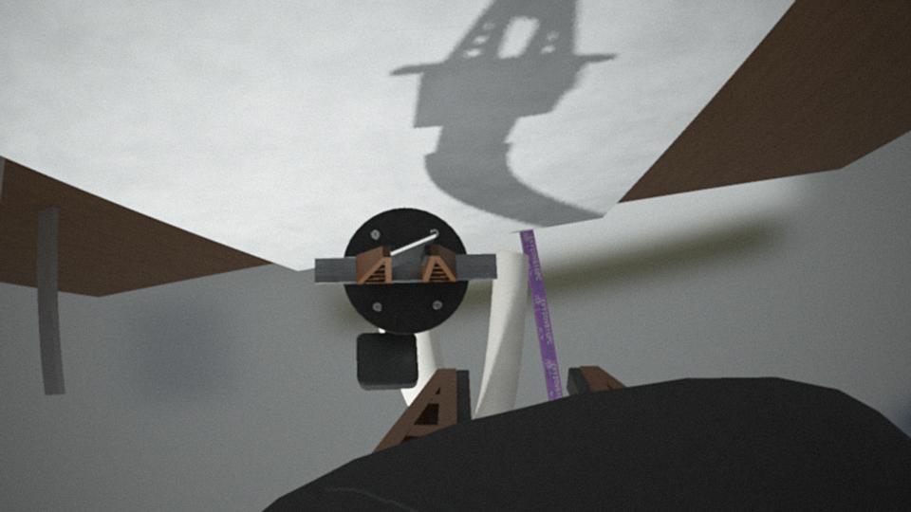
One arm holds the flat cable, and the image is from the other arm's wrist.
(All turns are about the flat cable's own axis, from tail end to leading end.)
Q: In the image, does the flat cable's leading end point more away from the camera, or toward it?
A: Toward

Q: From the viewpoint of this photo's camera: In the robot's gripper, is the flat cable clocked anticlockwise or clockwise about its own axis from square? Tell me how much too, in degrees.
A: Anticlockwise, 21°

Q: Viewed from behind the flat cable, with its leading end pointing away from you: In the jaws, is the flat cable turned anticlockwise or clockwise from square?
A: Clockwise

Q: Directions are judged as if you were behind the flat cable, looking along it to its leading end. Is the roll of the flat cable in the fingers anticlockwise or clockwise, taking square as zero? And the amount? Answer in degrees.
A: Clockwise, 21°
